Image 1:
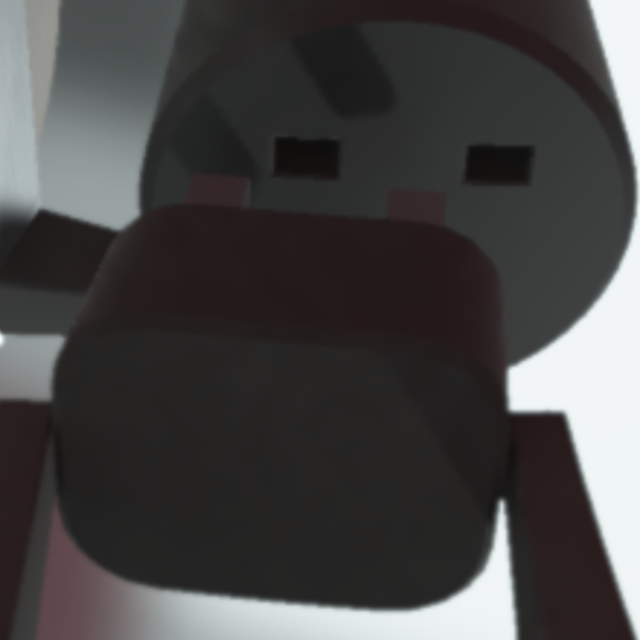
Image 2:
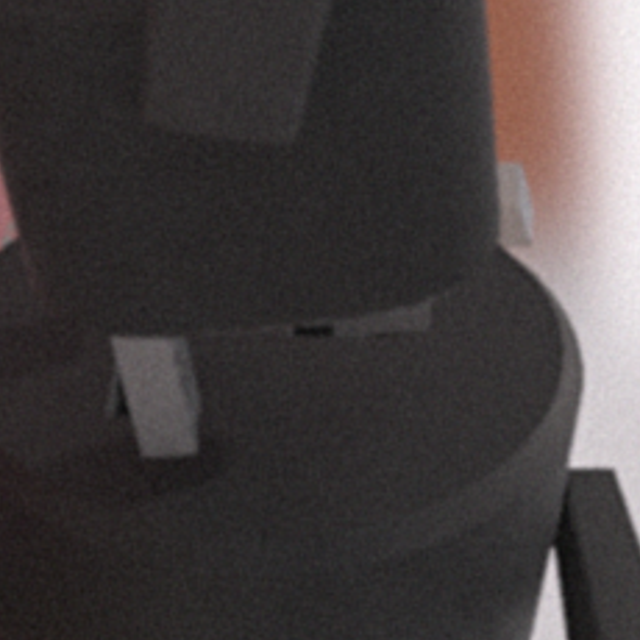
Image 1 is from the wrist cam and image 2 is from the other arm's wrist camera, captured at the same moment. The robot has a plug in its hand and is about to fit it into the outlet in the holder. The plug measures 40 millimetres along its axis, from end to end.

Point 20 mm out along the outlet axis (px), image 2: [264, 125]
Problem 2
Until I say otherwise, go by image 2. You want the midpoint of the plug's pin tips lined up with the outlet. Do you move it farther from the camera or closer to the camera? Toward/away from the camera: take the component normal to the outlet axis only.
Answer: Farther
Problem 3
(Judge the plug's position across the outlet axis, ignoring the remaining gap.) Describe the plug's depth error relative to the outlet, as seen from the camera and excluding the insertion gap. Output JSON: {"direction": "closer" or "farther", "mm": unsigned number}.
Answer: {"direction": "closer", "mm": 9.2}
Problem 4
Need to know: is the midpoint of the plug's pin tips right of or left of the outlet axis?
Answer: Right
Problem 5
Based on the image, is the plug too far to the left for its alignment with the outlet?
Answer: No
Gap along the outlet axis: 5.0 mm
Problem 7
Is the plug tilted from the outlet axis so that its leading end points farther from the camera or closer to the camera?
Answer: Farther
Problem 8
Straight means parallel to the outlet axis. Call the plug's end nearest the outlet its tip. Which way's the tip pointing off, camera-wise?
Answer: Away from the camera.
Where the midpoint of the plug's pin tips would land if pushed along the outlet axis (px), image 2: [291, 378]
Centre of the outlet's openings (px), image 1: [396, 228]
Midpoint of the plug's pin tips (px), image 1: [315, 269]
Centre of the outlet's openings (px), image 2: [259, 316]
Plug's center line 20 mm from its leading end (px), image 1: [297, 363]
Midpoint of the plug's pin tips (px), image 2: [293, 332]
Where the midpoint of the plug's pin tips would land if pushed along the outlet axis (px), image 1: [317, 243]
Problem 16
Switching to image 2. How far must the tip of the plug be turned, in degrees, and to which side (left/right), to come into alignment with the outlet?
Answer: 9 degrees, left
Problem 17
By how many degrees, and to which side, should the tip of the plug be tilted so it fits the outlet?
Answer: 9° to the left
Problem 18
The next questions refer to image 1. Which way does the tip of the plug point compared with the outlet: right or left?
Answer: Right
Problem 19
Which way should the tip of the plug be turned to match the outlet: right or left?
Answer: Left
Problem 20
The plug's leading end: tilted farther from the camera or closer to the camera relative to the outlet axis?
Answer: Farther
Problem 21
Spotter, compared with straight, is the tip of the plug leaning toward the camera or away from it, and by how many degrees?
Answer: Away from the camera, 9°
